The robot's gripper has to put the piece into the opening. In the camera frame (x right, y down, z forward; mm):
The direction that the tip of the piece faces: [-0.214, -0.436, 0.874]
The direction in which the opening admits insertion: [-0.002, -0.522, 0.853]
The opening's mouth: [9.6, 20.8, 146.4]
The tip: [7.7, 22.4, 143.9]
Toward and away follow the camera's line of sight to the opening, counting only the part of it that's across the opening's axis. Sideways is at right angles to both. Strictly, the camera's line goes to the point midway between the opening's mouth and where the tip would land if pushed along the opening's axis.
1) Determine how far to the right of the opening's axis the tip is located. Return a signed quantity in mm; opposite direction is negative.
-1.9
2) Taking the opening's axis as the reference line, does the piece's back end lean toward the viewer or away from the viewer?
toward
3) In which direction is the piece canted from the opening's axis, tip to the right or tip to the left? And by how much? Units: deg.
13 degrees left
